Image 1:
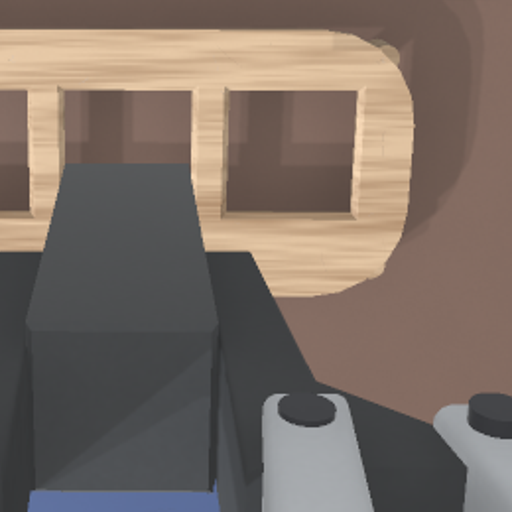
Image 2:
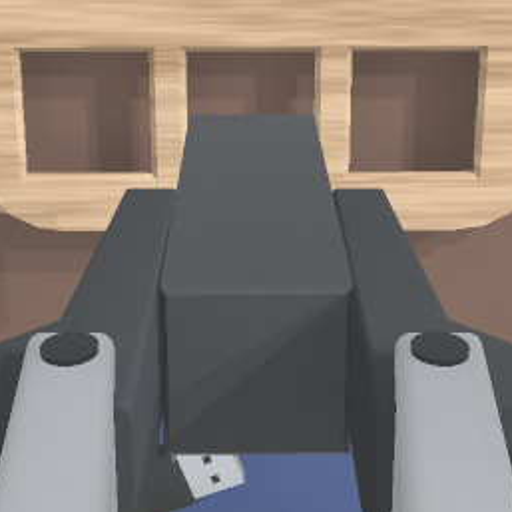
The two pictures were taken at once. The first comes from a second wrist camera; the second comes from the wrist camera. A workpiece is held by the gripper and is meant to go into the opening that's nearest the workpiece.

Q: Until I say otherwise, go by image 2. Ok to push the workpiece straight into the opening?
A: Yes. It's lined up and straight, so slide it straight in.
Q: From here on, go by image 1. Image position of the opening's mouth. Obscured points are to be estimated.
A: (128, 153)
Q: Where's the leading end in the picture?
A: (126, 220)
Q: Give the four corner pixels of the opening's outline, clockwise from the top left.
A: (63, 91), (192, 91), (190, 214), (65, 213)
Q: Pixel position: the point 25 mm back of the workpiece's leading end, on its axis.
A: (125, 283)
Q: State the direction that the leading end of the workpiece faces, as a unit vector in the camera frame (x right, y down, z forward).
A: [0.01, -0.26, 0.97]
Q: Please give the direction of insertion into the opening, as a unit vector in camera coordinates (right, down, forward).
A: [0.01, -0.26, 0.97]
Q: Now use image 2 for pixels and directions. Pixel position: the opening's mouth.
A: (250, 114)
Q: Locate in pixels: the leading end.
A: (251, 171)
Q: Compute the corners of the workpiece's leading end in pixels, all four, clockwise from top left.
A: (194, 117), (309, 117), (307, 224), (195, 224)
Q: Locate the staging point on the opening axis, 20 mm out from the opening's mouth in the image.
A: (251, 149)
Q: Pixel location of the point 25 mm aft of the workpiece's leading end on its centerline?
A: (253, 239)
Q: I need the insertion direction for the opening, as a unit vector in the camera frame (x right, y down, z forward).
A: [-0.01, -0.26, 0.96]
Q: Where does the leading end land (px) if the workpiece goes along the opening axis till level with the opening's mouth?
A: (250, 108)
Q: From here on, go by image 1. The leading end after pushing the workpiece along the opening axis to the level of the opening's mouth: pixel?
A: (128, 160)
